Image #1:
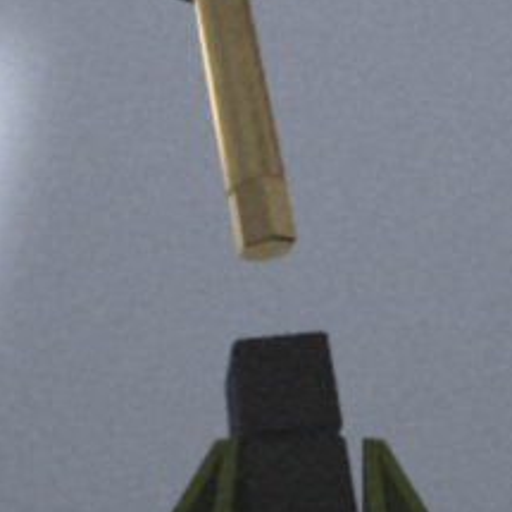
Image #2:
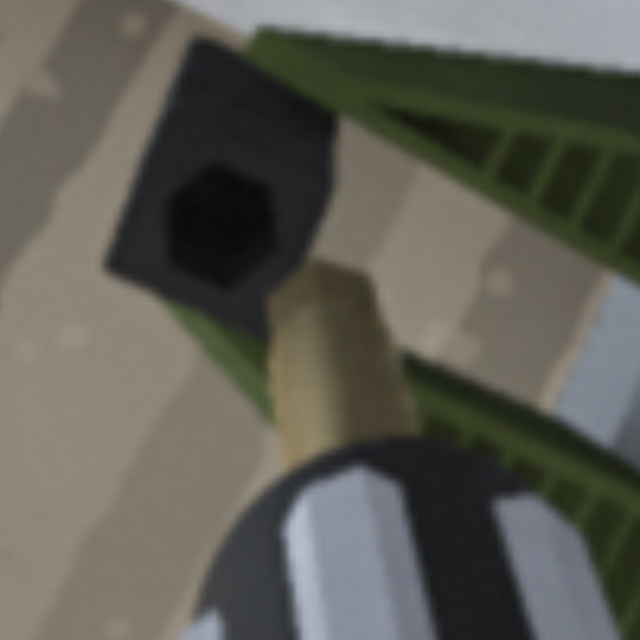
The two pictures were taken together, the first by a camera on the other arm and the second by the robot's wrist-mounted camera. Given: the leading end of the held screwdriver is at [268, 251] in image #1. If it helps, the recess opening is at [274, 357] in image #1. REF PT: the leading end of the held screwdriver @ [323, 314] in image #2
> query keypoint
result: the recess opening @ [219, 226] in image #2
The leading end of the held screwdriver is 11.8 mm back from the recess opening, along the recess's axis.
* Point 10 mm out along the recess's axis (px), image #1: [266, 293]
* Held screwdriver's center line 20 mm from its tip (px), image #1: [246, 132]
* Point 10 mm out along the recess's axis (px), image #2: [214, 254]
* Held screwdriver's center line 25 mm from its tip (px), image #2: [350, 444]
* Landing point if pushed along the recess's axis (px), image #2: [325, 278]
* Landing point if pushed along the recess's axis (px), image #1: [278, 327]
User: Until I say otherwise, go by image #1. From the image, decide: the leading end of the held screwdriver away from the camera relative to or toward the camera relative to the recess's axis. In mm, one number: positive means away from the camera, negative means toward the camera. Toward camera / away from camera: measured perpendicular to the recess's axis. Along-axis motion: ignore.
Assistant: -9.9
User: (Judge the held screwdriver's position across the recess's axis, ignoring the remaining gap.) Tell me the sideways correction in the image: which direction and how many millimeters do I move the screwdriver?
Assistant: Left, 1.1 mm
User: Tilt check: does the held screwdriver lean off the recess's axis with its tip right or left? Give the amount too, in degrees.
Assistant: 2.6° right
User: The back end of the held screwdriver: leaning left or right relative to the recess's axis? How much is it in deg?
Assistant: 2.6° left
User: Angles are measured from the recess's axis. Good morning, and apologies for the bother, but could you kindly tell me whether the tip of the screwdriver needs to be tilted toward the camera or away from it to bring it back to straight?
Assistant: Toward
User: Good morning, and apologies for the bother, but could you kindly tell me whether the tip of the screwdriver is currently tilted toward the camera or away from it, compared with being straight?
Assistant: Away
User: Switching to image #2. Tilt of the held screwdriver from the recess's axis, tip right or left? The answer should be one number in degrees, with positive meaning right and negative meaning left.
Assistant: -5.1
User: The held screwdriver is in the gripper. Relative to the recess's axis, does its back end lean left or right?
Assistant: Right
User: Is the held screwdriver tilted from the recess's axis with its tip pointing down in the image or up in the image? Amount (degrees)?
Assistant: 6.3° up
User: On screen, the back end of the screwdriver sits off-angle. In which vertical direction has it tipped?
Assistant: Down
